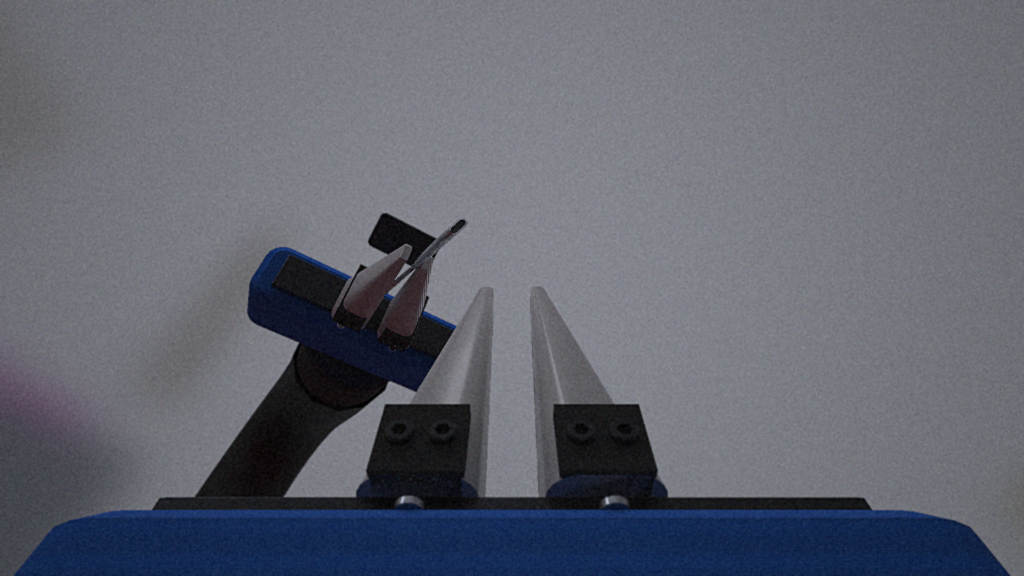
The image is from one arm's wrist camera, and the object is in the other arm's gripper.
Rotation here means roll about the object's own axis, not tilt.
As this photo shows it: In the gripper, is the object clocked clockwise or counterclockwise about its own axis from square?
Clockwise

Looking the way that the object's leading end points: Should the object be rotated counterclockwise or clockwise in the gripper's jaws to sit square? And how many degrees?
23° clockwise

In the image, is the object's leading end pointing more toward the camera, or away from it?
Toward
